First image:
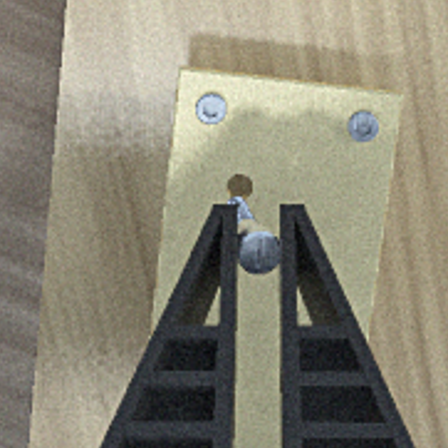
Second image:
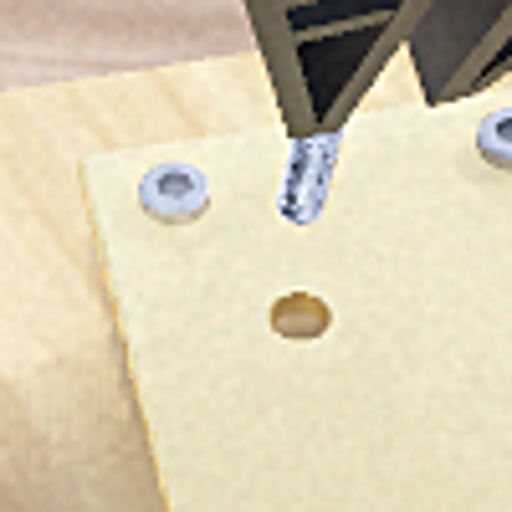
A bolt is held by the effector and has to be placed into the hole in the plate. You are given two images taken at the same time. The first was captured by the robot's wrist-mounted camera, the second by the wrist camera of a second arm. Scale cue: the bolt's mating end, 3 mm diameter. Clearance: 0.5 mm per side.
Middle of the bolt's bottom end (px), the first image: [235, 206]
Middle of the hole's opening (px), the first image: [239, 187]
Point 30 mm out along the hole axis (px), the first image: [235, 250]
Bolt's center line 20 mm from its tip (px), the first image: [258, 251]
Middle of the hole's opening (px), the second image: [299, 316]
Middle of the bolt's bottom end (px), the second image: [298, 209]
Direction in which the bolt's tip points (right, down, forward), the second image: [-0.15, 0.69, 0.71]
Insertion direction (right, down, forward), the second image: [0.01, 0.67, 0.75]
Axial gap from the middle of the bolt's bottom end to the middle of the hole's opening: 10.2 mm
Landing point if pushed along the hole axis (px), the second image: [294, 317]
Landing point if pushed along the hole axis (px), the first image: [237, 187]
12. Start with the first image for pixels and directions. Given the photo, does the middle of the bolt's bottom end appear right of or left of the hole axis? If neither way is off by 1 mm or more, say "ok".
ok
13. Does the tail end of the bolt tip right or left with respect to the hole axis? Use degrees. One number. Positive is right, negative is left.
10
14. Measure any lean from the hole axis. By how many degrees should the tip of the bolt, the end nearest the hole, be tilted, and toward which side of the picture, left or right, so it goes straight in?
10° to the right
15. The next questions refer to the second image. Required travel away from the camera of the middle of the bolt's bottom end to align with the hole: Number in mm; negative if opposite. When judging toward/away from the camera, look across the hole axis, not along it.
0.1
